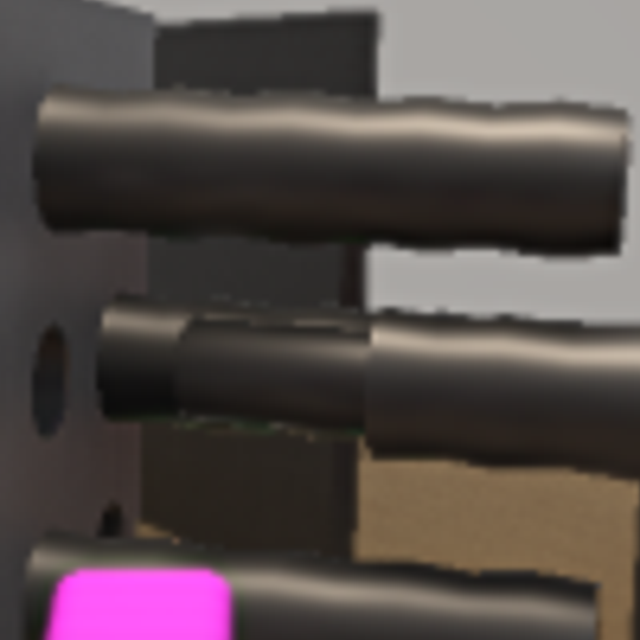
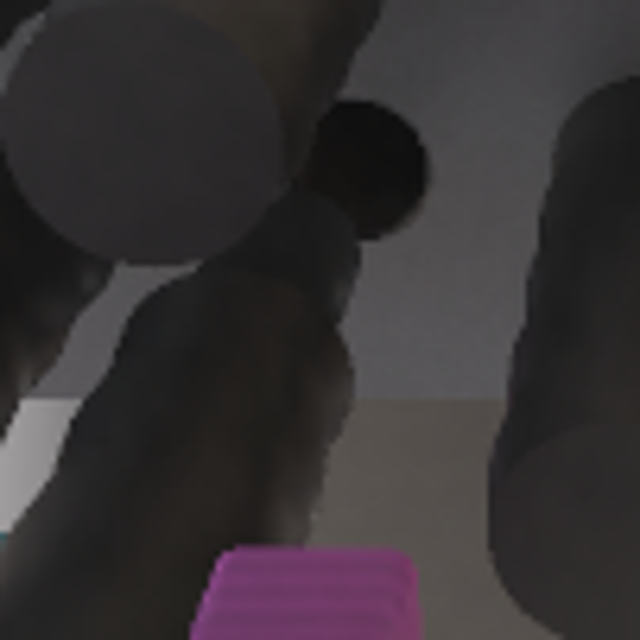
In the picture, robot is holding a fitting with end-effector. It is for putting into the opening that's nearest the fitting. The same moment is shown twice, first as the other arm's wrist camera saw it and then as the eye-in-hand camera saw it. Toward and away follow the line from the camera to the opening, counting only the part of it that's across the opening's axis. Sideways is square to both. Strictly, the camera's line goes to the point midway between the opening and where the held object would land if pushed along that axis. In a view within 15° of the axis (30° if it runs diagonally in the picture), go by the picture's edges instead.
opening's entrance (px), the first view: x=51, y=382
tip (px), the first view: x=187, y=368
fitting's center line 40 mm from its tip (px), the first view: x=624, y=402
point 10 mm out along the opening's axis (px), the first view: x=152, y=389
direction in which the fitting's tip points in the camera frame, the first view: [-0.97, -0.07, 0.24]
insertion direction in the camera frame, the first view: [-0.98, -0.06, 0.21]
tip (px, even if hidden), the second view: x=290, y=248
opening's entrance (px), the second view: x=355, y=169
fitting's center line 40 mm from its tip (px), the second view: x=145, y=584
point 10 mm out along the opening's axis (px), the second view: x=332, y=221
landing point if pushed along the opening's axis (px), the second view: x=324, y=176
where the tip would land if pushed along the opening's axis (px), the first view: x=50, y=359

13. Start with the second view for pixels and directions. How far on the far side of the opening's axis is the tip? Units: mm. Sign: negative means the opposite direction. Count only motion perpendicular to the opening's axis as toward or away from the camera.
1.5

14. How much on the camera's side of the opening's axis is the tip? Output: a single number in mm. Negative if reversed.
-1.5
